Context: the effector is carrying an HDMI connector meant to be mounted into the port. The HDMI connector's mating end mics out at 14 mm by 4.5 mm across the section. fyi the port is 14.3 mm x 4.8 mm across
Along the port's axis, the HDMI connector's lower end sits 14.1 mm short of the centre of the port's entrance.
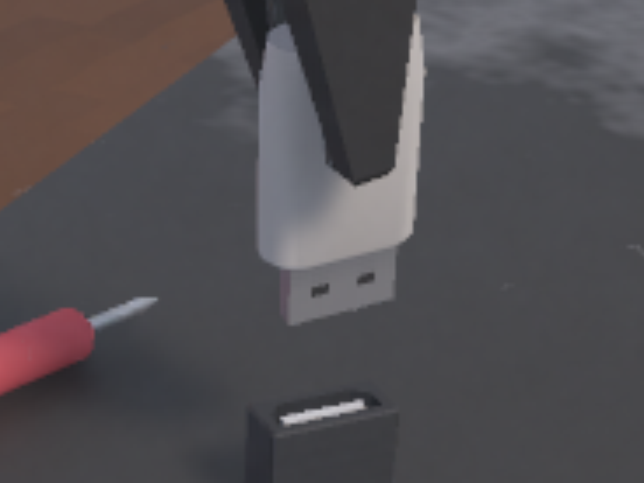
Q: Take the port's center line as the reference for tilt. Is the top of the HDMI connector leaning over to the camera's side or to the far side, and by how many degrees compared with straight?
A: To the camera's side, 9 degrees.
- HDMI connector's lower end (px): (333, 303)
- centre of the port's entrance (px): (323, 405)
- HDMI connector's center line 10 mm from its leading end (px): (336, 234)
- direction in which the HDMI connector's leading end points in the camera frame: [-0.03, 0.75, 0.66]
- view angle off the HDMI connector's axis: 54 degrees
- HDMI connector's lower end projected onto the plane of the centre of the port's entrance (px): (326, 403)
